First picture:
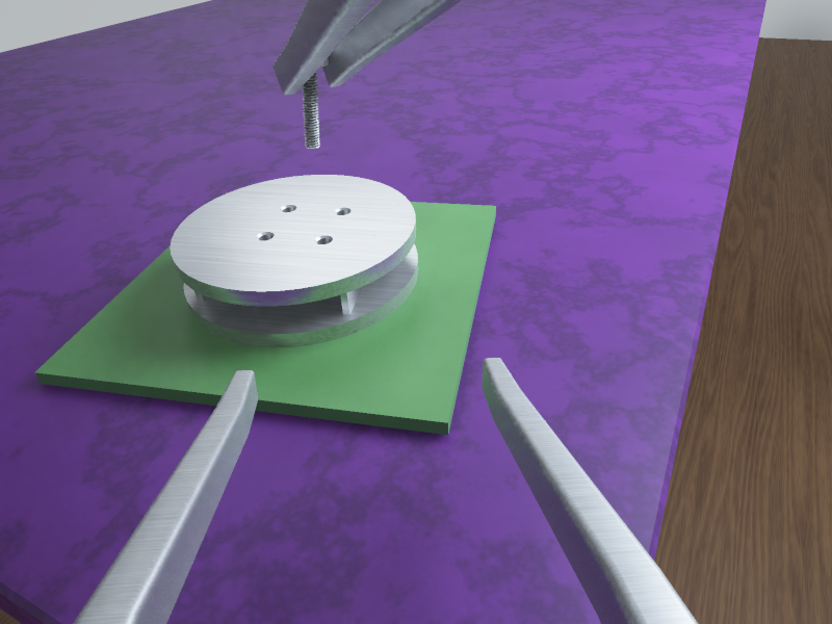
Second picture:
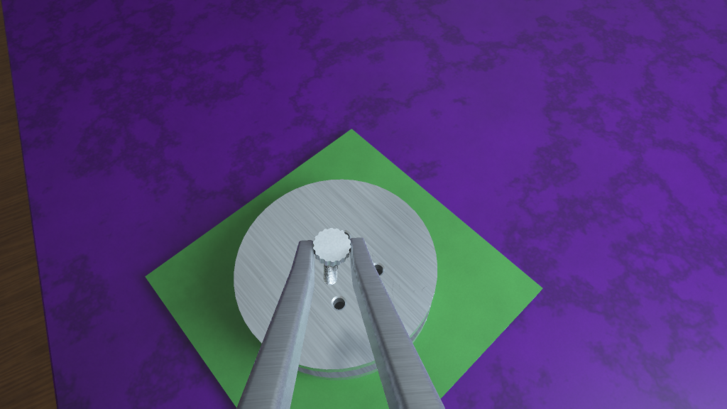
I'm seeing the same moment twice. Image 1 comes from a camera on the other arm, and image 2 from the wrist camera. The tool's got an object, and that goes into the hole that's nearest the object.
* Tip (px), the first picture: (312, 146)
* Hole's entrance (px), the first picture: (323, 240)
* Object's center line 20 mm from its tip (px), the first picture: (310, 93)
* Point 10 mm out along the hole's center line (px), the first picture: (320, 219)
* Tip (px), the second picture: (330, 278)
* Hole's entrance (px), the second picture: (338, 303)
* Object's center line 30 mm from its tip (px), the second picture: (331, 249)
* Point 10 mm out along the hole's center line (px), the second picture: (337, 296)
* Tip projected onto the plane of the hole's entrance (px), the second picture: (338, 310)
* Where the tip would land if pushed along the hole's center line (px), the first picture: (327, 243)
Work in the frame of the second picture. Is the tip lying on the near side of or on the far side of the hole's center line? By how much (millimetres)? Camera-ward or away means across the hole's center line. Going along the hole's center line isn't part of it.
Near side, 3.9 mm
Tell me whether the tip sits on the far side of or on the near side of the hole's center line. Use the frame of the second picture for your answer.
Near side
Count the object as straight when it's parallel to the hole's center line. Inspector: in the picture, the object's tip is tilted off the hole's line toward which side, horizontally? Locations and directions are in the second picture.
Left
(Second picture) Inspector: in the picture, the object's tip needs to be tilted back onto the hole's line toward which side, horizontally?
Right
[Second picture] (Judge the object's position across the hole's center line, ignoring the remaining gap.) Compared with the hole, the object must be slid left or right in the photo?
Right
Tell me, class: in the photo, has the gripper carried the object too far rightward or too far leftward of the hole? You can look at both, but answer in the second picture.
It has carried it too far leftward.
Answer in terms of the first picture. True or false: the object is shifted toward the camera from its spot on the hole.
True
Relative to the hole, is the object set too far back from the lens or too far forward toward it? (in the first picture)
Too far forward toward the lens, 3.7 mm.
